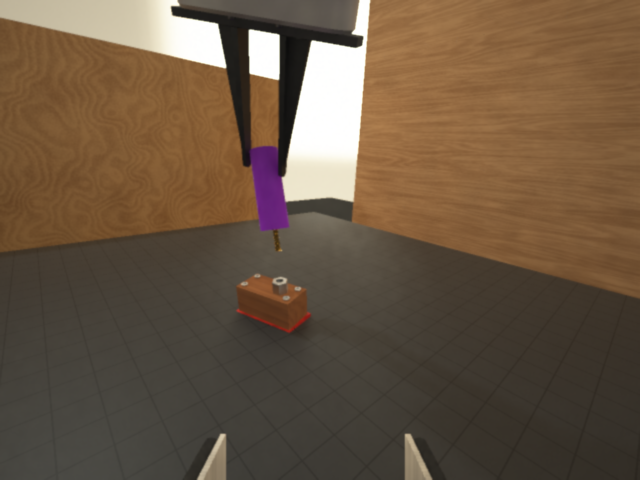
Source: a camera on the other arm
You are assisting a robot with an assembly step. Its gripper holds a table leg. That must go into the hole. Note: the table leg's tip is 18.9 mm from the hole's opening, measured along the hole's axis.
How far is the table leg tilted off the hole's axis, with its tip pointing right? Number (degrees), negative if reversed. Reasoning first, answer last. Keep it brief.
Tip at (278, 251)
50 mm back along its center line: (270, 195)
If it were straight, that would be at (274, 196)
The difference has a component of 4.5 px left
At about 1.17 px/mm, that's 4.5 / 1.17 = 3.8 mm
Its rear end leans asin(3.8 / 50) = 4° that way, so its tip points right
Answer: 4

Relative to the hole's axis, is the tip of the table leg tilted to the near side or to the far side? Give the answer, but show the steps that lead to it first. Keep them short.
If it were straight, the table leg would be seen about 67° from end-on
It's seen about 86° from end-on
Its rear end leans 86 - 67 = 19° to the far side, so its tip points to the near side
Answer: near side

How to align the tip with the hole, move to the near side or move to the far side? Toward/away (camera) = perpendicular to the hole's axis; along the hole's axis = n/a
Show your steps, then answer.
Tip at (278, 251), hole at (279, 280)
Gap along the axis ≈ 18.9 mm
Pushed straight in, it lands at (279, 269)
Its miss has a component of 10.7 px to the far side
Scale that way ≈ 0.53 px/mm
Offset = 10.7 / 0.53 = 20.2 mm
Answer: near side
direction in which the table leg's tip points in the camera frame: [0.13, 0.99, 0.07]
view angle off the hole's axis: 61°
